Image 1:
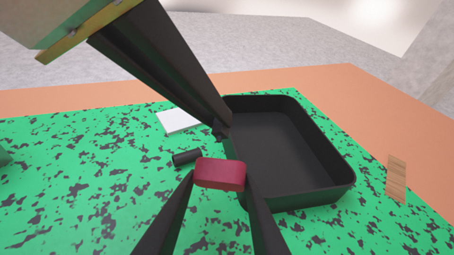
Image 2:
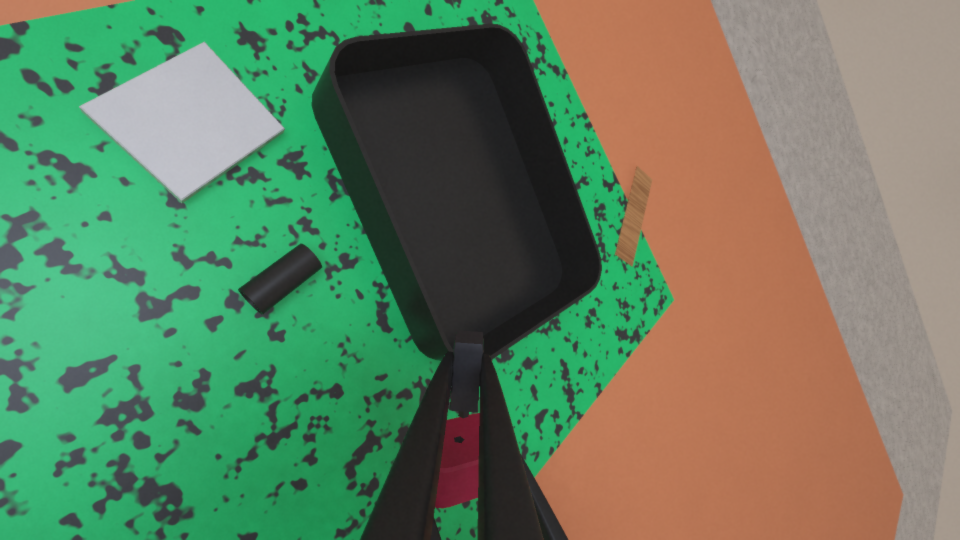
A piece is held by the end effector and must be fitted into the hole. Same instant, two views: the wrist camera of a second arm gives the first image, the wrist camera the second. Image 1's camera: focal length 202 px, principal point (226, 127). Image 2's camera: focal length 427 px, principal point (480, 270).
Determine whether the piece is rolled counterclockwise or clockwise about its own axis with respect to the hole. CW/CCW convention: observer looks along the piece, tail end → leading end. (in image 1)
Clockwise

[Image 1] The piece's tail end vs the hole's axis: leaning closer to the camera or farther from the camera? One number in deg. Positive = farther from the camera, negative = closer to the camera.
1.5

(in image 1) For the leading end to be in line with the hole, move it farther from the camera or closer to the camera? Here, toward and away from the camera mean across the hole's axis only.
Farther

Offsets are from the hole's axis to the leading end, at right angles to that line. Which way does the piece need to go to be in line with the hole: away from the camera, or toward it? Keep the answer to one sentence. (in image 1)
It needs to go away from the camera.

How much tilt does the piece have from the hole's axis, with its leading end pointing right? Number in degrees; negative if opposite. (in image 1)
-0.8
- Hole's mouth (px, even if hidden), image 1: (218, 163)
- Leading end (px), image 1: (218, 142)
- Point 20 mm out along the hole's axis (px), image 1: (222, 139)
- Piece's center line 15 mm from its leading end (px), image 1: (221, 124)
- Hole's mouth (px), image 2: (458, 439)
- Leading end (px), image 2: (463, 415)
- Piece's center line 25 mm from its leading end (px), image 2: (468, 350)
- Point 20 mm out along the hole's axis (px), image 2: (462, 393)
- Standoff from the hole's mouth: 15.0 mm
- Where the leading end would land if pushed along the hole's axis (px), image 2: (460, 451)
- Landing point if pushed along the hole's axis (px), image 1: (215, 160)
